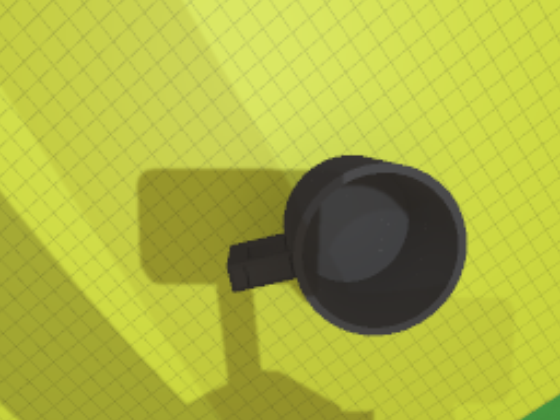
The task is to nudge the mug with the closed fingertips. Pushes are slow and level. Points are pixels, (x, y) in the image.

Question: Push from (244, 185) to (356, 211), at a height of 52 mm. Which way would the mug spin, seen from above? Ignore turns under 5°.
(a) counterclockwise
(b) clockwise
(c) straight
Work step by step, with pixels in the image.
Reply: In the image, it goes mostly right.
The center of mass is at (346, 237). Projected to the push's height, it's at (352, 243).
The push's line passes above the center of mass.
Pushing right, above the center of mass, turns it clockwise.
Answer: b
